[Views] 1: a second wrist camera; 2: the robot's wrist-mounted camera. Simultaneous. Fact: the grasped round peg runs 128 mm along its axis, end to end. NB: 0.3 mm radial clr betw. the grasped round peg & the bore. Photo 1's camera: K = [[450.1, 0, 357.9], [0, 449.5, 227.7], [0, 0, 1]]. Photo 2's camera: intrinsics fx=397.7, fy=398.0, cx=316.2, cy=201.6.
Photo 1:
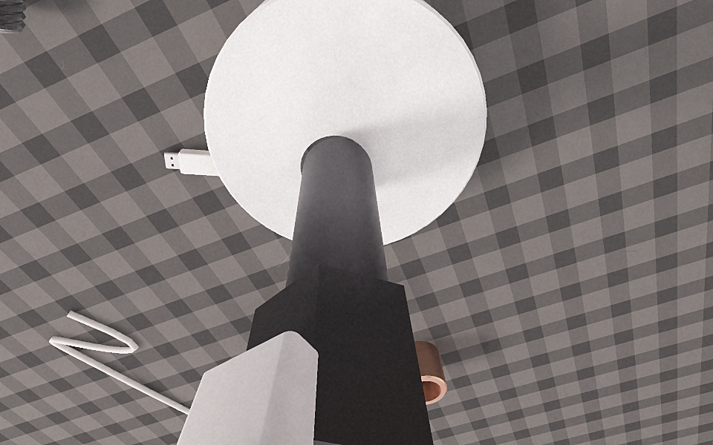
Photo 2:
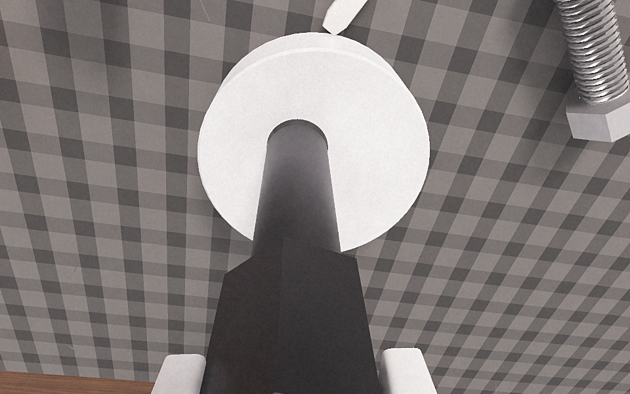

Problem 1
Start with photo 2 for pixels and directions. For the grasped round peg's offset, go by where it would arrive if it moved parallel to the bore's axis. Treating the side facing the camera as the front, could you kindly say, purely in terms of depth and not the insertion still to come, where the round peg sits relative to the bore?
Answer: Behind it
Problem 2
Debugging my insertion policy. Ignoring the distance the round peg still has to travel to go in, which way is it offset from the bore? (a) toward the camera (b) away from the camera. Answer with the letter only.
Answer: b
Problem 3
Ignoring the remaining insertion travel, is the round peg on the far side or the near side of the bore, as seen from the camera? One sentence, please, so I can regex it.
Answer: It is on the far side.
